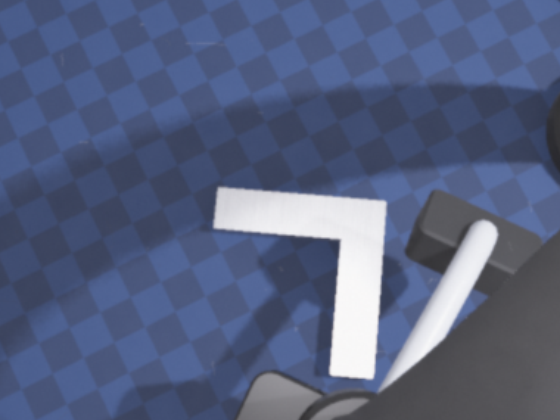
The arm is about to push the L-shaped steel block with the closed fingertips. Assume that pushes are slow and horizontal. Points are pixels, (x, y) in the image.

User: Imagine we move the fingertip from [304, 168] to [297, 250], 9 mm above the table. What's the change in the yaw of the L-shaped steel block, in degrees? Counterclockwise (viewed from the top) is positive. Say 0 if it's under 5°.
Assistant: 17
